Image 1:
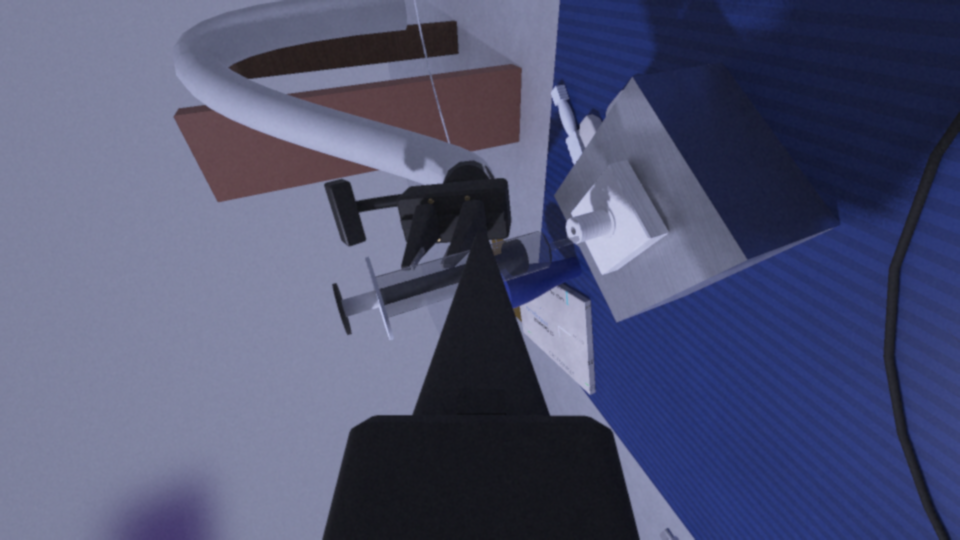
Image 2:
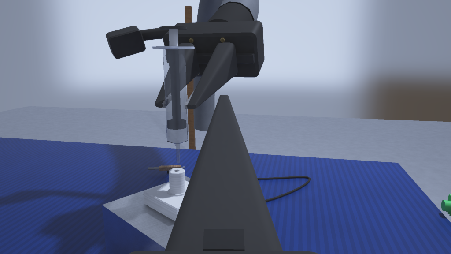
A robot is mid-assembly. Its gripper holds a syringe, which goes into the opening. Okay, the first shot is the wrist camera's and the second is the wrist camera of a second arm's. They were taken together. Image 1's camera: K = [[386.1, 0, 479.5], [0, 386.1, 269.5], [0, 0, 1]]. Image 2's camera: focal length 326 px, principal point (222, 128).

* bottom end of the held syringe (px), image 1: (577, 238)
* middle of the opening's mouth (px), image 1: (573, 230)
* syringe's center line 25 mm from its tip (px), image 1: (533, 252)
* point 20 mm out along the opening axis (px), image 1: (539, 240)
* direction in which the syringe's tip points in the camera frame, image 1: [0.92, -0.27, 0.29]
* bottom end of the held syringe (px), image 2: (178, 162)
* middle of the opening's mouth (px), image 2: (176, 170)
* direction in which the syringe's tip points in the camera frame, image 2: [0.00, 0.97, 0.23]
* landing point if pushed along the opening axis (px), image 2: (178, 166)
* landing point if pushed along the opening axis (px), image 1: (584, 236)
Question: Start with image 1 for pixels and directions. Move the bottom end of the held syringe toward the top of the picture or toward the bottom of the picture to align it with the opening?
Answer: up
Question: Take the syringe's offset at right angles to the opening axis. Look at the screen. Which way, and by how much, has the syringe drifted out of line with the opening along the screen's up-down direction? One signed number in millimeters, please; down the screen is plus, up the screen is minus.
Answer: +4 mm
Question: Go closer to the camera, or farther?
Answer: Farther.
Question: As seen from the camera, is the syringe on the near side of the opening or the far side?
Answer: near
